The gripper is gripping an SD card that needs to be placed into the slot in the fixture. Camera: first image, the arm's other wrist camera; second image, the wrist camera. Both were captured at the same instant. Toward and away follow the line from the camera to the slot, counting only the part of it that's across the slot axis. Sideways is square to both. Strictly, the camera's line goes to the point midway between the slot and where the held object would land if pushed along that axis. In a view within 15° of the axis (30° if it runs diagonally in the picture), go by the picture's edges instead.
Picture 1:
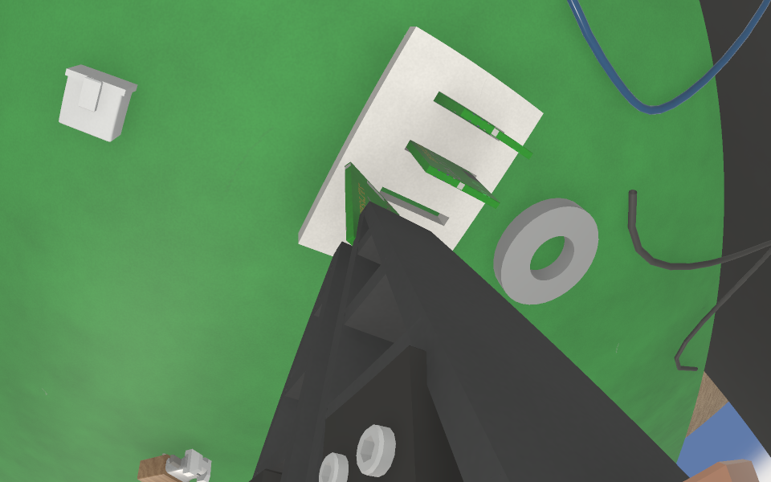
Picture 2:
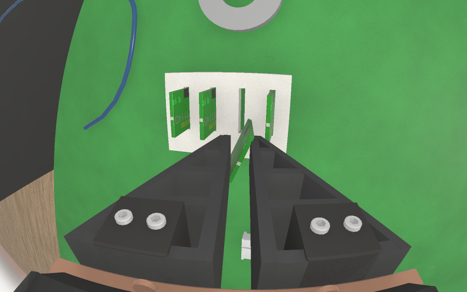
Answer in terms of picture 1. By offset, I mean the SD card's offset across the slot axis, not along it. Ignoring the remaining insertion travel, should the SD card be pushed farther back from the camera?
Yes.
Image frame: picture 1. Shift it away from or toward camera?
Away
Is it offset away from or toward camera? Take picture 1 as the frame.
Toward
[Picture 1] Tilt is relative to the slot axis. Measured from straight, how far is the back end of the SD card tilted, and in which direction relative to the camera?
6.9°, away from the camera
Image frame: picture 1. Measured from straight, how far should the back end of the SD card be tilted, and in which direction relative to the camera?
6.9°, toward the camera
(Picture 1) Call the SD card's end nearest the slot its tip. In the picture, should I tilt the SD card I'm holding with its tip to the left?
Yes
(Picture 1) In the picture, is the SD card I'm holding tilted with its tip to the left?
No
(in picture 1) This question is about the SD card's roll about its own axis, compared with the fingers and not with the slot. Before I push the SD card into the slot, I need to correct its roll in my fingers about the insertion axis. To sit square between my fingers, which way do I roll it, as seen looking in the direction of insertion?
Counterclockwise
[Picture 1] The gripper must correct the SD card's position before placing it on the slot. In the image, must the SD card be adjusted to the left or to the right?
To the right
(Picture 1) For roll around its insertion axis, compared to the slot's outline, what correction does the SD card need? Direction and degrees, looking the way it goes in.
Counterclockwise 23.4°
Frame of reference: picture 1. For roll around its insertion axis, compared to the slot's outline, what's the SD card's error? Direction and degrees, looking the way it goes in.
Clockwise 23.4°
